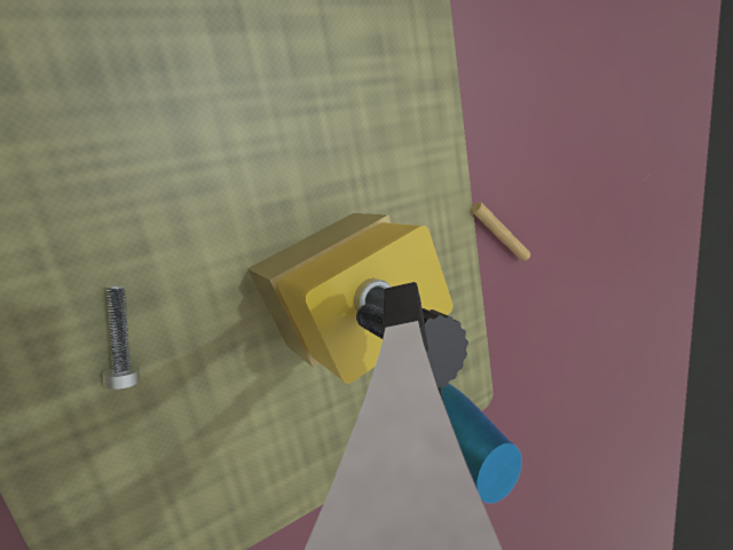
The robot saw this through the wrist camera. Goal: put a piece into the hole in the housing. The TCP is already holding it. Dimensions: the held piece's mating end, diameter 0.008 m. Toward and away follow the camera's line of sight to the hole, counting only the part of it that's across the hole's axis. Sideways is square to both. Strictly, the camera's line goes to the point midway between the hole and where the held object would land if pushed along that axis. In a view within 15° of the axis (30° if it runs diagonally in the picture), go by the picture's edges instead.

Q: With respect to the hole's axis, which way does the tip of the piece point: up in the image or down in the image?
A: Up
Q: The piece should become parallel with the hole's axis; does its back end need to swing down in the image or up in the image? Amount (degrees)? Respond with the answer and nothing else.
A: Up, 2 deg
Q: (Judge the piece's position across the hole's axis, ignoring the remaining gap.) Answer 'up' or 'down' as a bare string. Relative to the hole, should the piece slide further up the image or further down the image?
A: up
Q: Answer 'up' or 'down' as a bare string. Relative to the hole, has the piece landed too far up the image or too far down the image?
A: down
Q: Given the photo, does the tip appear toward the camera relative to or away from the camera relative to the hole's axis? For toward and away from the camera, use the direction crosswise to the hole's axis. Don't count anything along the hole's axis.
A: Toward
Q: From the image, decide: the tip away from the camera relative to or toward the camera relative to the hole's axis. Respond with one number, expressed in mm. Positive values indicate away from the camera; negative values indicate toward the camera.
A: -3.1
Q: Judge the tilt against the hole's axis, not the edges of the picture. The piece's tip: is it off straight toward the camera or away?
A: Away, by 2°.
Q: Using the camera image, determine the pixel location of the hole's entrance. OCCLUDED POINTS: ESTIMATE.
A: (378, 300)
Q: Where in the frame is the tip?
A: (366, 315)
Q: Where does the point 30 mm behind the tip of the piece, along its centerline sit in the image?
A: (420, 344)
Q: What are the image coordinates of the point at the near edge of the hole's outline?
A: (367, 296)
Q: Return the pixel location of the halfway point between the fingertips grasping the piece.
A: (412, 335)
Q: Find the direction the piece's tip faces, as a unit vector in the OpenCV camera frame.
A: [-0.46, -0.17, 0.87]
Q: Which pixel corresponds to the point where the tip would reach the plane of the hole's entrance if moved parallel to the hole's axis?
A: (363, 314)
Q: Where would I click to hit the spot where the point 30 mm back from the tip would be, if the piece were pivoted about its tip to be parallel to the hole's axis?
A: (425, 341)
